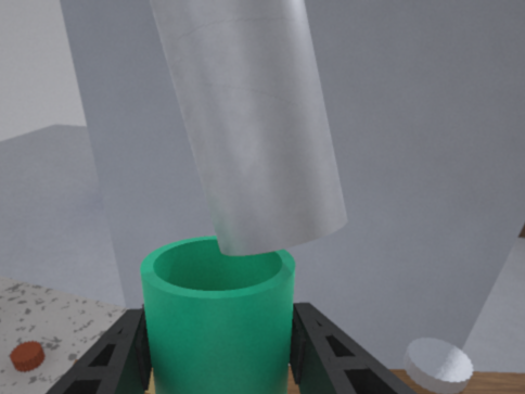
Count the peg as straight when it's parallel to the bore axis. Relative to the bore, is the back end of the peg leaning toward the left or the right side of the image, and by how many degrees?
Toward the left side, 15 degrees
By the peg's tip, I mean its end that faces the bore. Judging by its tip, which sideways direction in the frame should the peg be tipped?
Left
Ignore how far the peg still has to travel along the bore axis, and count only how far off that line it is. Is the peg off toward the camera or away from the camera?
toward the camera
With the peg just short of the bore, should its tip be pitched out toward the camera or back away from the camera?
Back away from the camera
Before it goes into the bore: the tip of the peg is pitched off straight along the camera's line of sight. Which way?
Toward the lens
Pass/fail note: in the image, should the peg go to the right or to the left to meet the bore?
To the left
